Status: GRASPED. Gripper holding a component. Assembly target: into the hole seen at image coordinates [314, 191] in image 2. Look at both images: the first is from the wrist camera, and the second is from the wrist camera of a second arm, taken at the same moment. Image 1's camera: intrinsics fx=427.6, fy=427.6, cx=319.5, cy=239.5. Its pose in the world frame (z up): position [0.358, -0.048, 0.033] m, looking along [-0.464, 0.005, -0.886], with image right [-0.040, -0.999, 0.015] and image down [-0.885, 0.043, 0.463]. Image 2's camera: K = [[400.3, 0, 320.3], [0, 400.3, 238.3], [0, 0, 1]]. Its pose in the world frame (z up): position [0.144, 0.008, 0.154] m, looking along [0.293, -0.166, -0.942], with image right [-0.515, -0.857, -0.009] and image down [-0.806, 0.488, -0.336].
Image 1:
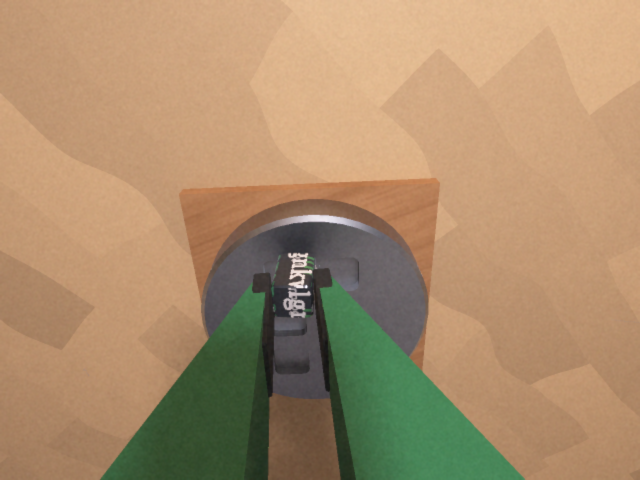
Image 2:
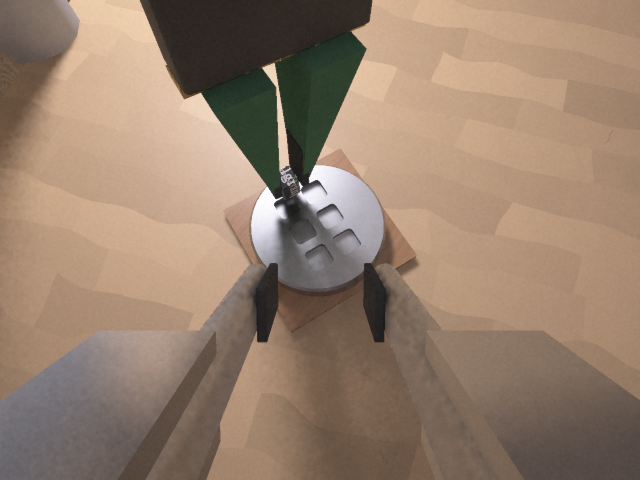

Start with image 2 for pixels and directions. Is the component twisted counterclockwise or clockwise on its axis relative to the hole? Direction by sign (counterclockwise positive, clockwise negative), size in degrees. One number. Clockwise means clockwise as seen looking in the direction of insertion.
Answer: 0
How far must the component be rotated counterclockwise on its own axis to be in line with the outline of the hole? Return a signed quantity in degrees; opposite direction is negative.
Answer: 0
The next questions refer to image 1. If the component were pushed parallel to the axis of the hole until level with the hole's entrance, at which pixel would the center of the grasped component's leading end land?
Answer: (298, 258)
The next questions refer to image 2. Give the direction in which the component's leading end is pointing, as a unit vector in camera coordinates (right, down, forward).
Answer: [0.04, 0.24, 0.97]
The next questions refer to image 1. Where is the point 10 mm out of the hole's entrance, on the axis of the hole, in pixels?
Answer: (340, 288)
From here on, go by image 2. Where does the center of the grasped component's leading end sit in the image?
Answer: (288, 188)
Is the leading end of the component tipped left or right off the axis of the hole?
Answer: right
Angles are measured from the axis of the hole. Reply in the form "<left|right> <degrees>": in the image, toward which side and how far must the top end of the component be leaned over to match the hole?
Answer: right 2
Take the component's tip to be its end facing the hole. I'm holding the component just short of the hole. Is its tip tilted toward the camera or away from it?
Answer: Away from the camera.
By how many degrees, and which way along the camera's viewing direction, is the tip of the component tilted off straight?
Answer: 5° away from the camera
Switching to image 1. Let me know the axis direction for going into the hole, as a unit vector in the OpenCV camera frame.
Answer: [-0.02, -0.46, 0.89]
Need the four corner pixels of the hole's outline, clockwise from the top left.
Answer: (318, 258), (359, 257), (359, 290), (320, 292)
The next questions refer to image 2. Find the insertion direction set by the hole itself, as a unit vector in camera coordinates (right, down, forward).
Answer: [0.01, 0.34, 0.94]
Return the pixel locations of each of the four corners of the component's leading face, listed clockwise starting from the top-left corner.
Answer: (276, 186), (291, 177), (300, 191), (285, 200)
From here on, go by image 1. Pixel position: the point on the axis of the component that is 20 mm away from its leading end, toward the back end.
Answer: (292, 301)
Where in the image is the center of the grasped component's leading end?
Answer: (298, 268)
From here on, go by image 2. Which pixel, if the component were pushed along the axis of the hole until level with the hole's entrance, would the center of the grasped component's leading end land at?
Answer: (289, 193)
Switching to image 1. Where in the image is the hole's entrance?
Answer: (339, 275)
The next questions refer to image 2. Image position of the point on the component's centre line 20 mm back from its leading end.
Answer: (285, 178)
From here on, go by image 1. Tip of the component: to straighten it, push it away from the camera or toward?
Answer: Away
